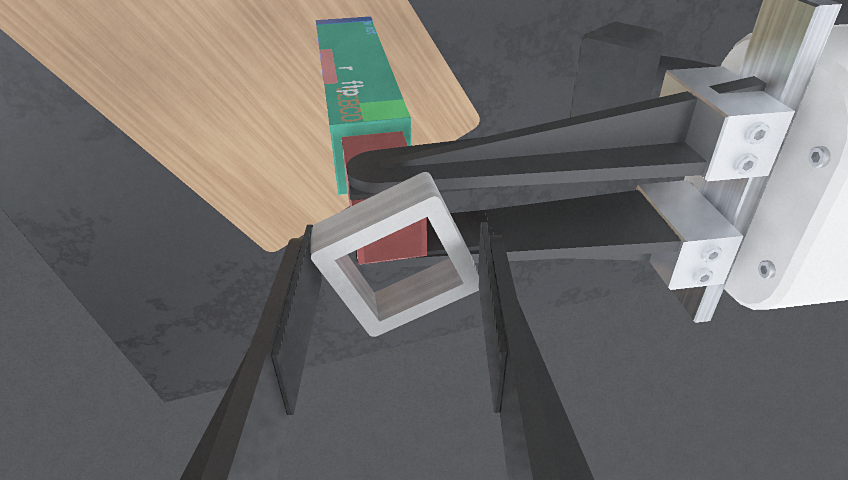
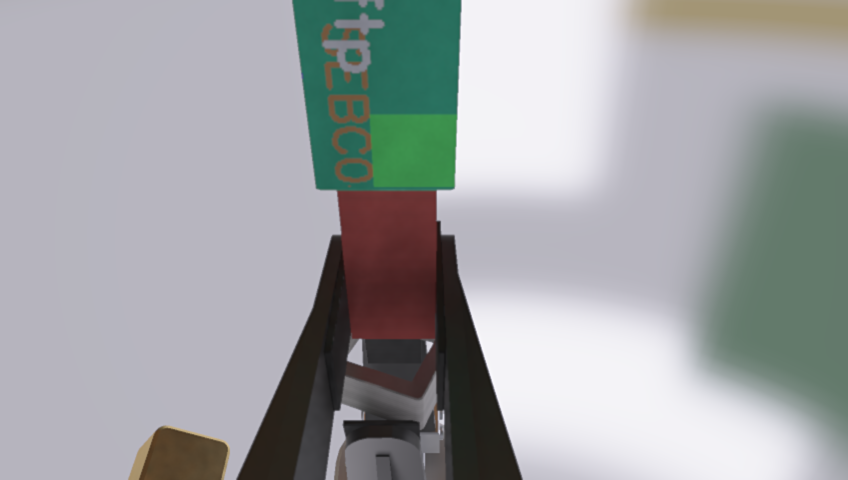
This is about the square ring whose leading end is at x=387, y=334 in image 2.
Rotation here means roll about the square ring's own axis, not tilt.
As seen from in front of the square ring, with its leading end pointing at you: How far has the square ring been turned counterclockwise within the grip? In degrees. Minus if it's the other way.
-23
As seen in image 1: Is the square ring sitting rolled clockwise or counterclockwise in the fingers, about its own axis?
Counterclockwise
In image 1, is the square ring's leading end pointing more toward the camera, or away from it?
Away
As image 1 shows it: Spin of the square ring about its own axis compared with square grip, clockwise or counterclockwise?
Counterclockwise
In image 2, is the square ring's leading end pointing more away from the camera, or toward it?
Toward
